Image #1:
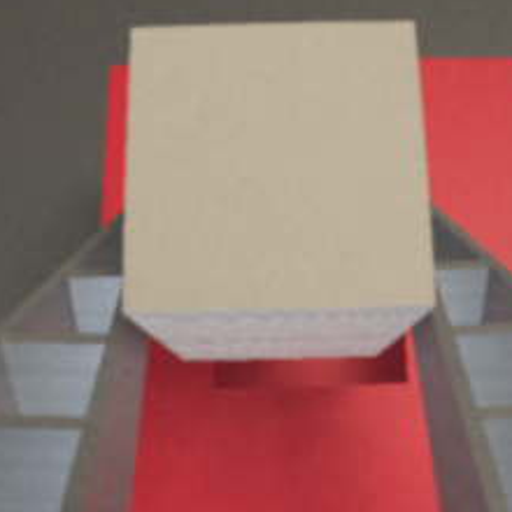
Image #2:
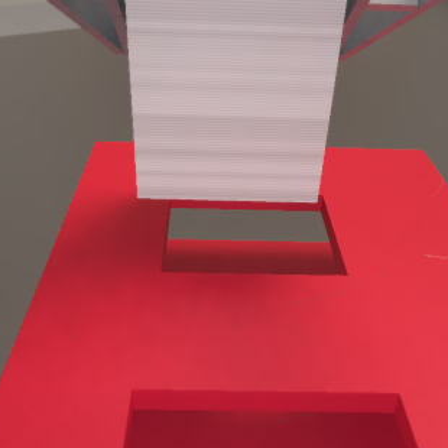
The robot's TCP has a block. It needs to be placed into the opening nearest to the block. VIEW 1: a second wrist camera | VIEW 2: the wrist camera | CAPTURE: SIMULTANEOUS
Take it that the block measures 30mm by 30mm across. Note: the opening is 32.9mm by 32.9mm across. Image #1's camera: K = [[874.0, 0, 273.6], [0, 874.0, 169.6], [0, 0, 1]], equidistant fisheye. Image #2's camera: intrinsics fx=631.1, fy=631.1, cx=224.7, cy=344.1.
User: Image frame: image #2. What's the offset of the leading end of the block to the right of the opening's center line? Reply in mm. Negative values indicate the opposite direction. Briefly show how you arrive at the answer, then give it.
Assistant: Leading end at (226, 160), opening at (250, 229)
Gap along the axis ≈ 13.0 mm
Pushed straight in, it lands at (224, 224)
Its miss has a component of 26.5 px to the left
Scale that way ≈ 5.09 px/mm
Offset = 26.5 / 5.09 = 5.2 mm
=> -5.2
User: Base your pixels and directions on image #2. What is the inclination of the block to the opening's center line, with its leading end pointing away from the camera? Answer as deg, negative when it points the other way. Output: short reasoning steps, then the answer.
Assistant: Leading end at (226, 160)
20 mm back along its center line: (230, 46)
If it were straight, that would be at (230, 43)
The difference has a component of 1.9 px nearer to the camera
At about 1.48 px/mm, that's 1.9 / 1.48 = 1.3 mm
Its rear end leans asin(1.3 / 20) = 4° that way, so its leading end points further from the camera
=> 4
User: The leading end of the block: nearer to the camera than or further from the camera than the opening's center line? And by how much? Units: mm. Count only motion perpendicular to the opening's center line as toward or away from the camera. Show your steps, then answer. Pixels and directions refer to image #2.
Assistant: Image #2: leading end at (226, 160), opening at (250, 229)
Image #1: leading end at (278, 264), opening at (308, 292)
Let g be the gap along the axis, d the offset away from image #2's camera, and s the offset to the right in image #2
s ≈ -5.2 mm
In image #2 it looks 12.2 mm out along the axis: 0.89 g + 0.46 d + 0.01 s = 12.2
In image #1 it looks 3.8 mm out along the axis: 0.22 g + 0.97 d + 0.09 s = 3.8
Solving: g = 13.0 mm, d = 1.4 mm
=> Further, 1.4 mm
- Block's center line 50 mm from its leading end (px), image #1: (276, 172)
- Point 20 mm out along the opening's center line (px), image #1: (312, 263)
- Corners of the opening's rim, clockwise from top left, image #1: (213, 204), (397, 199), (408, 383), (213, 388)
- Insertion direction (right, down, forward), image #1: [0.01, 0.35, 0.93]
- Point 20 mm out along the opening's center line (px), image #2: (257, 127)
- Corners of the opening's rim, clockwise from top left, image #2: (170, 191), (322, 195), (348, 275), (160, 271)
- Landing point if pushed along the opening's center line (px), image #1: (278, 283)
